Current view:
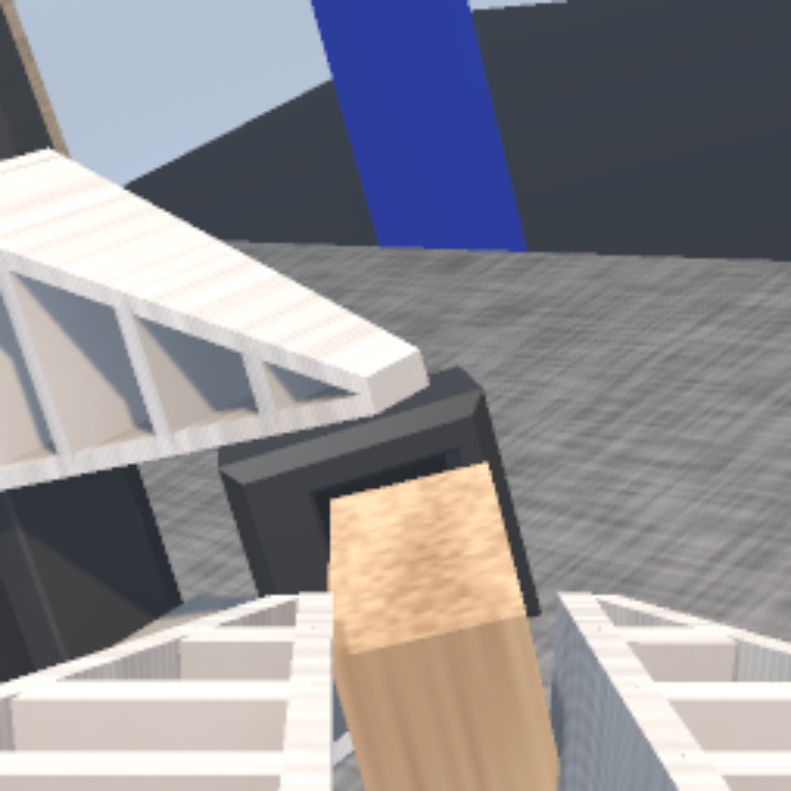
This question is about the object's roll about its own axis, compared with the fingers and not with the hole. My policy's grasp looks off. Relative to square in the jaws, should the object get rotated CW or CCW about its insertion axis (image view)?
CW

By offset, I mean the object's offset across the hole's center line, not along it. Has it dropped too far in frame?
No

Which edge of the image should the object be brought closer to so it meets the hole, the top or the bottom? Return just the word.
bottom

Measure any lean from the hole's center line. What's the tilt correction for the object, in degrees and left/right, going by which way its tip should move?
4° left

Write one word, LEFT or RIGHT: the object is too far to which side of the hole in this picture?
LEFT

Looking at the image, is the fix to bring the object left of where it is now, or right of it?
The fix is to bring it right.

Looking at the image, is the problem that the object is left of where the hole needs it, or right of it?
It's left of it.

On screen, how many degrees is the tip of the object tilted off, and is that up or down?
8°, up

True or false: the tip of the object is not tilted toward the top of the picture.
False
